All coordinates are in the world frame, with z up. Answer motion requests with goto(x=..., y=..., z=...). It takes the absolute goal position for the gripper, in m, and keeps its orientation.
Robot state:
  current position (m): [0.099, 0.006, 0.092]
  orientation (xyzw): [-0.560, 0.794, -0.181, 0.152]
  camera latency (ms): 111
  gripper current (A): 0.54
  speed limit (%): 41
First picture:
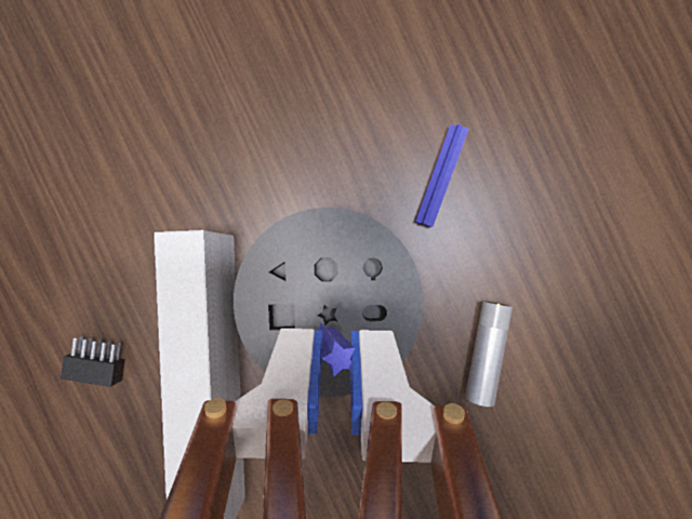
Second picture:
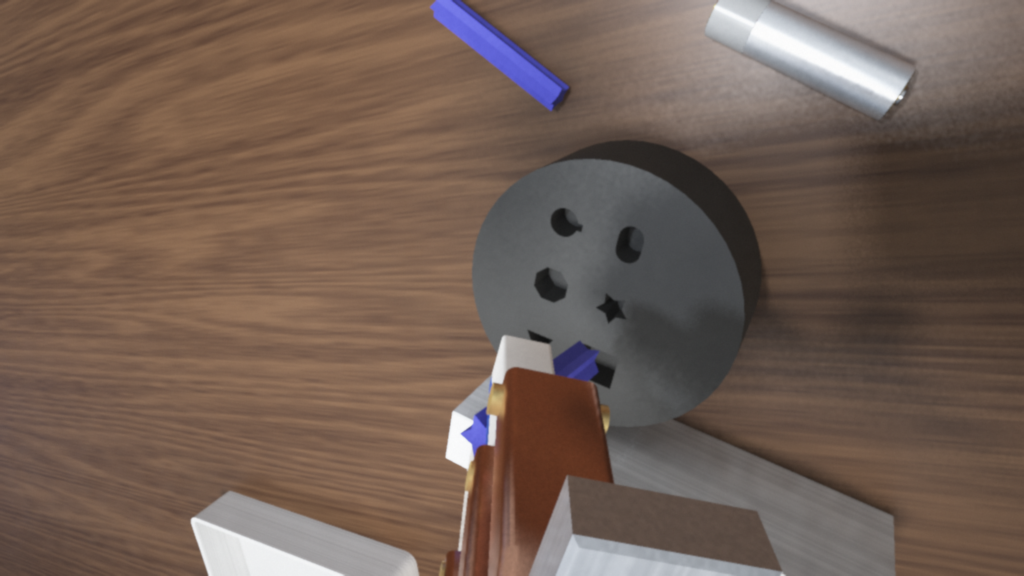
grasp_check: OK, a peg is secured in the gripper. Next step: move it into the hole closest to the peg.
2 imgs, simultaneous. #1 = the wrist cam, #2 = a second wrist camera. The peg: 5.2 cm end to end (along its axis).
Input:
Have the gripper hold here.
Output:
goto(x=0.099, y=0.006, z=0.092)
